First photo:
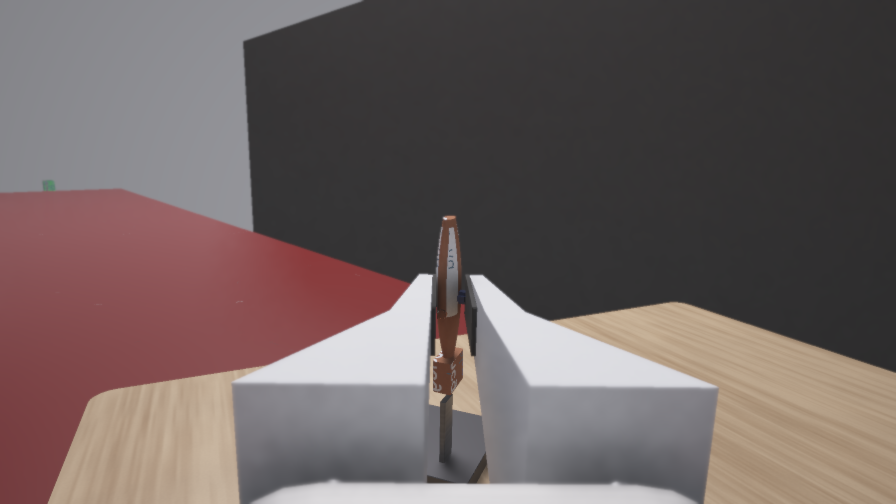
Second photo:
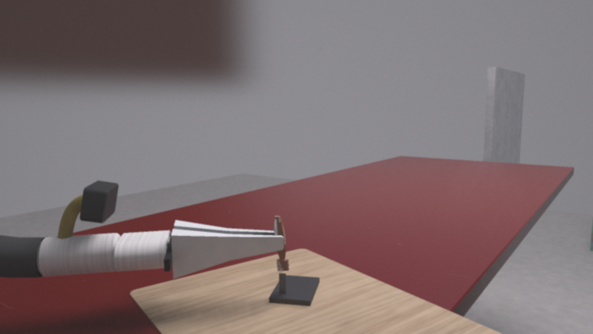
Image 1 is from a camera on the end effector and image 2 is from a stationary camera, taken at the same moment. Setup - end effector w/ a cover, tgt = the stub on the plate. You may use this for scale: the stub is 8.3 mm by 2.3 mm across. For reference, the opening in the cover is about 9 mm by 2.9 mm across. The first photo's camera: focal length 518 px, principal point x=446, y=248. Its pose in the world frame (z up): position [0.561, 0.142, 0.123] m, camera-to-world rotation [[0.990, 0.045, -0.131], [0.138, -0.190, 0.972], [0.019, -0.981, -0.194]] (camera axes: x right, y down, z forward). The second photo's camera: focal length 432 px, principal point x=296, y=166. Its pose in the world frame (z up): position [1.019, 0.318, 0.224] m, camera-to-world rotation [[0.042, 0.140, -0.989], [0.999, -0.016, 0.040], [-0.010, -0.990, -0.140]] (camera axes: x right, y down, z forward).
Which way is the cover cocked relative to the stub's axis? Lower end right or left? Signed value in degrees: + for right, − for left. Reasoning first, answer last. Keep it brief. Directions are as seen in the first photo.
Lower end at x=448, y=385
50 mm back along its center line: x=449, y=257
If it were straight, that would be at x=451, y=254
The difference has a component of 1.8 px left
At about 2.85 px/mm, that's 1.8 / 2.85 = 0.6 mm
Its top leans asin(0.6 / 50) = 1° that way, so its lower end points right
So: 1
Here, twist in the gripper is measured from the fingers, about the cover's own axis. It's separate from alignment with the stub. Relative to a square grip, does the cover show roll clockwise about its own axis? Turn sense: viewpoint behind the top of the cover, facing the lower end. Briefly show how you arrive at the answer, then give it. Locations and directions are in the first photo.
Across its lower end, its midline runs from x=439, y=383 to x=457, y=387
Square in the fingers, that would run from x=438, y=385 to x=457, y=385
So it's rolled about 23° clockwise
So: Yes
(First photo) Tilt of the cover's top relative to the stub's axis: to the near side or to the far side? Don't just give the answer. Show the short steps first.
Lower end at x=448, y=385
50 mm back along its center line: x=449, y=257
If it were straight, that would be at x=451, y=254
The difference has a component of 2.7 px to the near side
At about 0.59 px/mm, that's 2.7 / 0.59 = 4.6 mm
Its top leans asin(4.6 / 50) = 5° that way, so its lower end points to the far side
So: Near side
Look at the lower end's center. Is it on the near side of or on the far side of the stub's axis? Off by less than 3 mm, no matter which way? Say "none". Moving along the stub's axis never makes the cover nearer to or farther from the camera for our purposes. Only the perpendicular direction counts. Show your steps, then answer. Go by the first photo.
The first photo: lower end at x=448, y=385, stub at x=446, y=397
The second photo: lower end at x=283, y=269, stub at x=282, y=273
Let g be the gap along the axis, d the offset away from the first photo's camera, and s the offset to the right in the first photo
s ≈ 0.5 mm
In the first photo it looks 4.6 mm out along the axis: 0.89 g + 0.46 d = 4.6
In the second photo it looks 1.5 mm across the axis (right is positive): 0.99 d + 0.13 s = 1.5
Solving: g = 4.4 mm, d = 1.4 mm
So: none
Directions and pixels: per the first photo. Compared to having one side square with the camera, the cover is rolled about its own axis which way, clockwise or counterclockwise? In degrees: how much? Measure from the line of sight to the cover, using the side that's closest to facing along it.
21° clockwise
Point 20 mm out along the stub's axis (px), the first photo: x=447, y=347
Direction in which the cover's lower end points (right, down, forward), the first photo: [0.00, 0.96, 0.28]
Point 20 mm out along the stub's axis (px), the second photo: x=282, y=256
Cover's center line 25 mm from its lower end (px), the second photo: x=281, y=249
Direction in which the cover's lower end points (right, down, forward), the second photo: [0.10, 0.98, 0.14]
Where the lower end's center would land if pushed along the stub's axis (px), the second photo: x=283, y=273
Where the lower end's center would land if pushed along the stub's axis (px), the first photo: x=448, y=396
